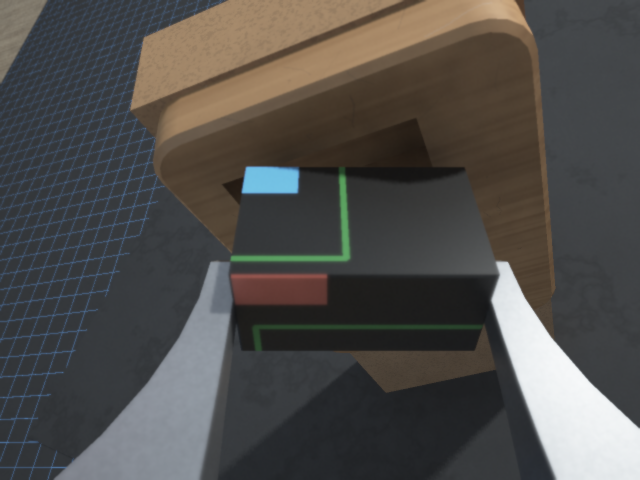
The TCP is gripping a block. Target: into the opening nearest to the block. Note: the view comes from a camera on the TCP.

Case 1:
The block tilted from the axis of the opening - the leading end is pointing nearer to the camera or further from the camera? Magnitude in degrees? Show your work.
Leading end at (353, 205)
20 mm back along its center line: (358, 280)
If it were straight, that would be at (366, 292)
The difference has a component of 11.4 px nearer to the camera
At about 2.91 px/mm, that's 11.4 / 2.91 = 3.9 mm
Its back end leans asin(3.9 / 20) = 11° that way, so its leading end points further from the camera
=> further, 11°

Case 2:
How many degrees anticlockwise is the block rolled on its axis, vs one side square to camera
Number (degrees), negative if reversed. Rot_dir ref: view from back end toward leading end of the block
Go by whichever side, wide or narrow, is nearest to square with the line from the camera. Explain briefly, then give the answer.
Across its leading end, its midline runs from (251, 205) to (455, 205)
Square to the camera, that would run from (252, 212) to (456, 197)
So it's rolled about 5° clockwise
=> -5

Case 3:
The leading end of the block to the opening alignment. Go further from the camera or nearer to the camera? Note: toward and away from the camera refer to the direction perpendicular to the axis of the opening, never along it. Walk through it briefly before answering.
Leading end at (353, 205), opening at (332, 183)
Gap along the axis ≈ 8.8 mm
Pushed straight in, it lands at (348, 172)
Its miss has a component of 8.0 px nearer to the camera
Scale that way ≈ 3.2 px/mm
Offset = 8.0 / 3.2 = 2.5 mm
=> further

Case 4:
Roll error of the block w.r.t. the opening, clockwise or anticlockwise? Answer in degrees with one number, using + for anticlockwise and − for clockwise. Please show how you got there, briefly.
Across its leading end, its midline runs from (251, 205) to (455, 205)
Matched to the opening, that would run from (261, 233) to (454, 174)
So it's rolled about 22° clockwise
=> -22

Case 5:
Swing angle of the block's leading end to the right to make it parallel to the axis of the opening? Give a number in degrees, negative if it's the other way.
-3

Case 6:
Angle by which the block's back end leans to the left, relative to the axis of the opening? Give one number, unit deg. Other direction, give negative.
3
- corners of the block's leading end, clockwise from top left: (246, 165), (464, 165), (447, 240), (255, 240)
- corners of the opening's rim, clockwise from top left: (221, 184), (416, 117), (437, 182), (265, 235)
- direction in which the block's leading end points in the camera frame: [0.00, -0.69, 0.73]
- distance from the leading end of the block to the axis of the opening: 4.5 mm
